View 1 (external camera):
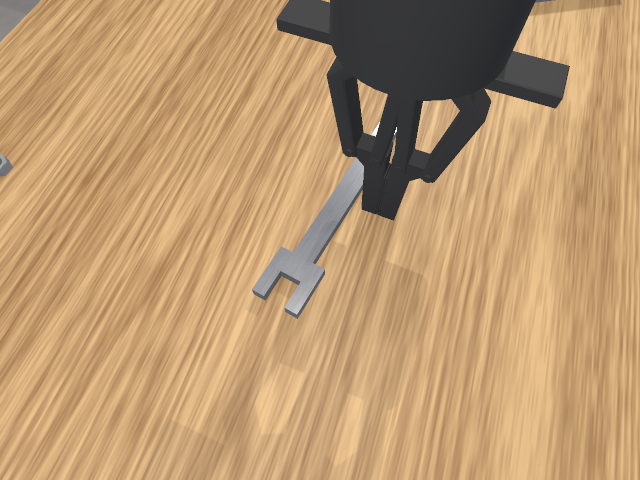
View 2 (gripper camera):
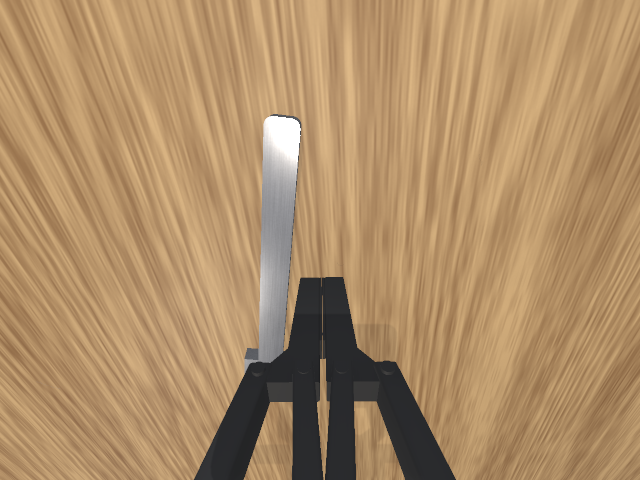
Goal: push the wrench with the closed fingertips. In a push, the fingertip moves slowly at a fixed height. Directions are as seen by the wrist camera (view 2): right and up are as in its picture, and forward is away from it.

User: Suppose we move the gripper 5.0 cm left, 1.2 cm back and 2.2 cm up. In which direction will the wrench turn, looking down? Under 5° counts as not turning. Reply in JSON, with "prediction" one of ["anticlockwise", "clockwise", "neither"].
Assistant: {"prediction": "anticlockwise"}

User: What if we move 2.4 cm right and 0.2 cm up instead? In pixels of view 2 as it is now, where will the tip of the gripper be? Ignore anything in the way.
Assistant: (369, 281)

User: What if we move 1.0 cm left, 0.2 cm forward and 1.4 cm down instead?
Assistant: (303, 312)

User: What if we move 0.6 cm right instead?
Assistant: (334, 285)

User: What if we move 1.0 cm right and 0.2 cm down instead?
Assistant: (342, 288)
